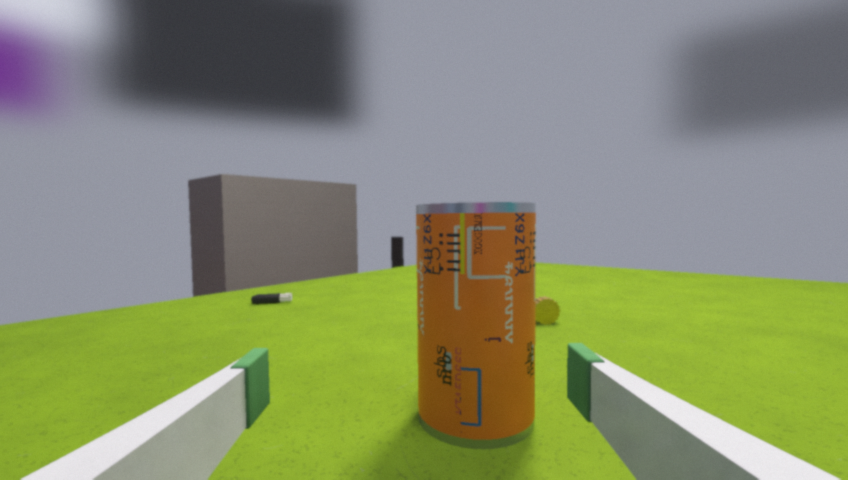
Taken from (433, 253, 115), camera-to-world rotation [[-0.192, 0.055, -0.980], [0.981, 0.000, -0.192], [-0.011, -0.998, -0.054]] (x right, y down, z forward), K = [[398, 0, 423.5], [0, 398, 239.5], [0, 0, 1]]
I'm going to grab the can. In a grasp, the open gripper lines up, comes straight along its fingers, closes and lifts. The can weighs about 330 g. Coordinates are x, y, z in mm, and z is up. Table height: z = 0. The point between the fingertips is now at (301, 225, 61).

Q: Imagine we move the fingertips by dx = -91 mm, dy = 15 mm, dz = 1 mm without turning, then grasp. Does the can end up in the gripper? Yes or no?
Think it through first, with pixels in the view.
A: Open fingertips: (385, 313) and (568, 310)
Their height above the table: 62 mm
Way in: clear.
The fingers overlap it by 31 mm from their tips.
Width at the pads: 64 mm
Once gripped, the pads press on it about 5° from head-on.
Weight: about 330 g
Center of mass: (475, 312)
The pads can hold that.
Answer: Yes

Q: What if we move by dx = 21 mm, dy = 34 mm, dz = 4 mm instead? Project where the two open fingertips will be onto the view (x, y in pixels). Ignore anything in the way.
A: (337, 397) and (706, 390)

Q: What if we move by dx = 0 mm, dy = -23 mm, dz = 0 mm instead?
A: (210, 371) and (499, 366)

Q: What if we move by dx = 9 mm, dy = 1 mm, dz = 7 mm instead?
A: (254, 365) and (574, 360)

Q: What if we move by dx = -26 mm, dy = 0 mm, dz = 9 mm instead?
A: (305, 329) and (556, 325)
